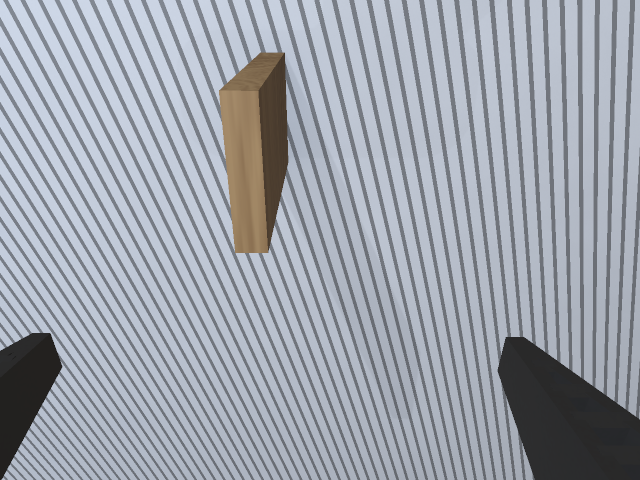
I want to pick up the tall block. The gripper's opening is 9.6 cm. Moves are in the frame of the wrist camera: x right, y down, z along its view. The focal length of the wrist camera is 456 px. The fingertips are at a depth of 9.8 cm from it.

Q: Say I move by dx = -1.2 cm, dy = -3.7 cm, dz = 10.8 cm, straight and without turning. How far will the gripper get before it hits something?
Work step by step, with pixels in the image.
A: Path of the gripper's tip: [277, 352] to [273, 211]
Height above the table: 18.8 cm to 7.5 cm
Nothing is in the way.
Answer: All the way

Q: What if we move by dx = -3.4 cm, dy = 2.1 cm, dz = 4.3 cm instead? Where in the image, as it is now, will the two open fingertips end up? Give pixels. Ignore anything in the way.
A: [27, 383] and [335, 386]

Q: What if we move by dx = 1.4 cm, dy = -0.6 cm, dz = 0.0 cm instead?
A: [120, 320] and [565, 324]

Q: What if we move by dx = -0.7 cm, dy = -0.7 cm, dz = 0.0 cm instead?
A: [23, 316] and [468, 319]

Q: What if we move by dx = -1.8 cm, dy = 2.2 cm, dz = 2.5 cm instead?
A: [41, 407] and [396, 411]

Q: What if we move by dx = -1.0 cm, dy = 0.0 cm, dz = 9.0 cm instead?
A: [158, 297] and [390, 299]

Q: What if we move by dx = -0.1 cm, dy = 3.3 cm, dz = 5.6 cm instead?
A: [147, 408] and [431, 411]
